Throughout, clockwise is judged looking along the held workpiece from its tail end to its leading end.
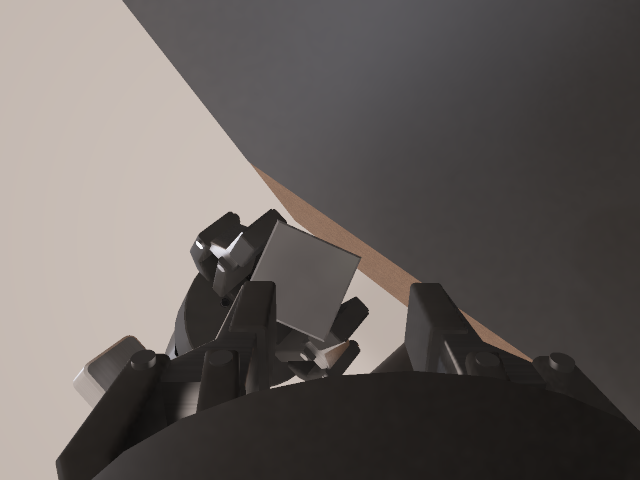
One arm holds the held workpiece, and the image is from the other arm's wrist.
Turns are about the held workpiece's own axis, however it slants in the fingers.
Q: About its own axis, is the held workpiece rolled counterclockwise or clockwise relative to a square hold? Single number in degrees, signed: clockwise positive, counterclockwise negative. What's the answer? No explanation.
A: 23
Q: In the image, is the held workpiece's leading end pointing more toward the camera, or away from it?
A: toward
